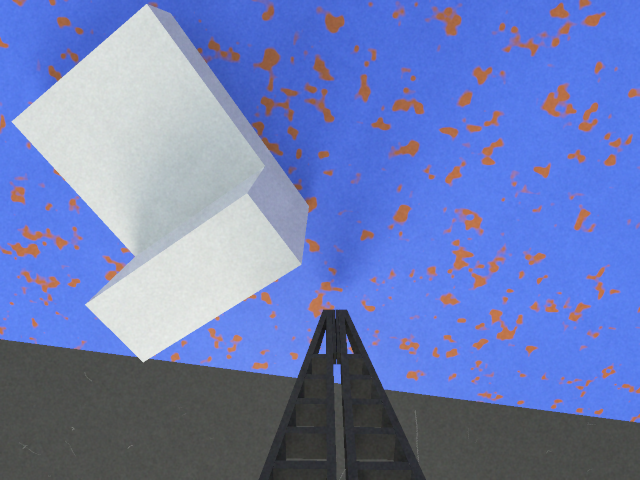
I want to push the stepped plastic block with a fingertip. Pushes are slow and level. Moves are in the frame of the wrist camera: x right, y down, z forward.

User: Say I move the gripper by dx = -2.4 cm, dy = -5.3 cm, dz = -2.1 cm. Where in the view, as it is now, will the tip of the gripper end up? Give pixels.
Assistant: (260, 153)

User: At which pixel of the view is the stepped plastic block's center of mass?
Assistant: (185, 196)

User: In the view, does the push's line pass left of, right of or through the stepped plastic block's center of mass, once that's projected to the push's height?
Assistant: Right of it

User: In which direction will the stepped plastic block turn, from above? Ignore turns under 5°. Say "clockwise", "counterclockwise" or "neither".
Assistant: counterclockwise

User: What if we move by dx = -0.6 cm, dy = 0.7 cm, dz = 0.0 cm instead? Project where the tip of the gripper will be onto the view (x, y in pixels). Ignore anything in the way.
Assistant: (319, 333)

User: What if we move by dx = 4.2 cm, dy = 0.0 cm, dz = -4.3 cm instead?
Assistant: (506, 345)
